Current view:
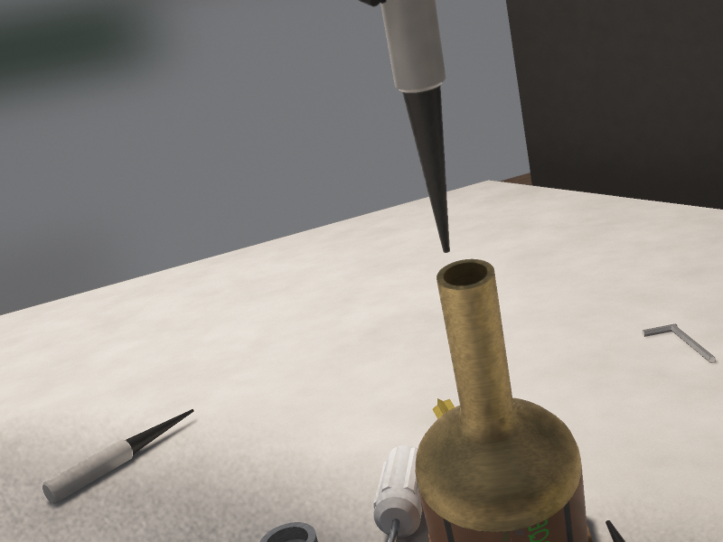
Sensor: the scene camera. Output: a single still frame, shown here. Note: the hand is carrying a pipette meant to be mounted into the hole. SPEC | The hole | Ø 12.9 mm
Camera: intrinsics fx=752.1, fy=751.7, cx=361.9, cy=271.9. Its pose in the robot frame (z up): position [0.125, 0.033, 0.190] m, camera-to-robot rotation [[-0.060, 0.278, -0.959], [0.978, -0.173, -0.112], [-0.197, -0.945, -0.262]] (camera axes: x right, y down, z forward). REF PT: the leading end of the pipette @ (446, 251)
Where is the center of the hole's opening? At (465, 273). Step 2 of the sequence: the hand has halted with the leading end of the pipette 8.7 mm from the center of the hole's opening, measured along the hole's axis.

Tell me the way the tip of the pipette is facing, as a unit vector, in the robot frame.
[-0.24, -0.02, -0.97]

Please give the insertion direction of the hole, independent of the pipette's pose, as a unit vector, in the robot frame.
[-0.24, 0.00, -0.97]

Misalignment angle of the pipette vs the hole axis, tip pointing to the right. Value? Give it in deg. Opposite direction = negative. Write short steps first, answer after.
Tip at (446, 251)
50 mm back along its center line: (419, 79)
If it were straight, that would be at (416, 79)
The difference has a component of 3.5 px to the right
At about 4.0 px/mm, that's 3.5 / 4.0 = 0.9 mm
Its tail end leans asin(0.9 / 50) = 1° that way, so its tip points to the left
Answer: -1

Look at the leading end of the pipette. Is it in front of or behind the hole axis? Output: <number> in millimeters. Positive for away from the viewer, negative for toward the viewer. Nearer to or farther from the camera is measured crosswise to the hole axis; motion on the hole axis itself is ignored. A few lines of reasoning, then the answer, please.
Tip at (446, 251), hole at (465, 273)
Gap along the axis ≈ 8.7 mm
Pushed straight in, it lands at (451, 277)
Its miss has a component of 0.8 px toward the viewer
Scale that way ≈ 1.77 px/mm
Offset = 0.8 / 1.77 = 0.5 mm
Answer: -0.5

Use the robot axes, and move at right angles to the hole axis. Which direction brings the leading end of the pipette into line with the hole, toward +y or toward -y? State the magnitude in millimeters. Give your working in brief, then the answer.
Move to the right ≈ 4.1 mm, along [0.01, 1.00, 0.00]
Move away from the viewer ≈ 0.4 mm, along [-0.97, 0.01, 0.24]
y: 4.1 × 1.0 + 0.4 × 0.01 = 4.1 mm
Answer: 4.1 mm +y

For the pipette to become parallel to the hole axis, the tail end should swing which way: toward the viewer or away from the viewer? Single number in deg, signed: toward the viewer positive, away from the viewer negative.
0

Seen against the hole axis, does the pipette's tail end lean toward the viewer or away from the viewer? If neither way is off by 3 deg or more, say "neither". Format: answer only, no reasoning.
neither

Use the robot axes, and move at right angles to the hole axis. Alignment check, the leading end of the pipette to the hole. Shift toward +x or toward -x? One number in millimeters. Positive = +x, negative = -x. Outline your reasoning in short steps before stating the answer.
Move to the right ≈ 4.1 mm, along [0.01, 1.00, 0.00]
Move away from the viewer ≈ 0.4 mm, along [-0.97, 0.01, 0.24]
x: 4.1 × 0.01 + 0.4 × -0.97 = -0.3 mm
Answer: -0.3

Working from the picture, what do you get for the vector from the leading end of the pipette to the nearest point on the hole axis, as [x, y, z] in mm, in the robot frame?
[-0.4, 4.2, 0.1]

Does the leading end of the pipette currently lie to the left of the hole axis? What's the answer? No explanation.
yes
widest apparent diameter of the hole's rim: 45 px
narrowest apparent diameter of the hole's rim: 23 px
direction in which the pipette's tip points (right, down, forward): [0.19, 0.85, 0.49]
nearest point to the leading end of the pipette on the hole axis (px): (460, 248)
